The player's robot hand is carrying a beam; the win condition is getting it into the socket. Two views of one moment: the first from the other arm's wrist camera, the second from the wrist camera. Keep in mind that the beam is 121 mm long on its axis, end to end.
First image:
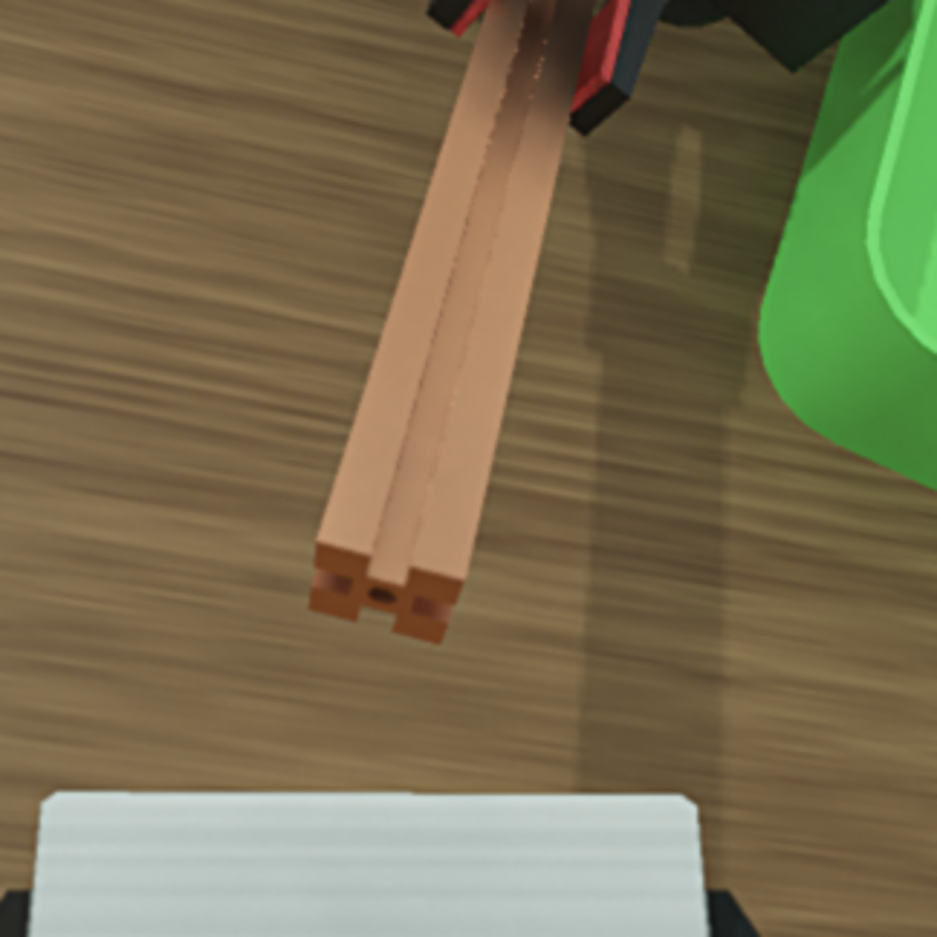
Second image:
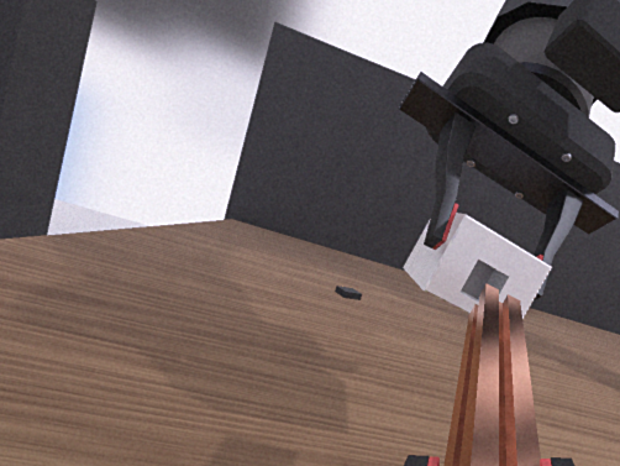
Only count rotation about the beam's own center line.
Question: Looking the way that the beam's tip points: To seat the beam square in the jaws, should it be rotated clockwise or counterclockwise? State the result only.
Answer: Counterclockwise
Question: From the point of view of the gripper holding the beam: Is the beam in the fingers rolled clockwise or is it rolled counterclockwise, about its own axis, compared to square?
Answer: Clockwise
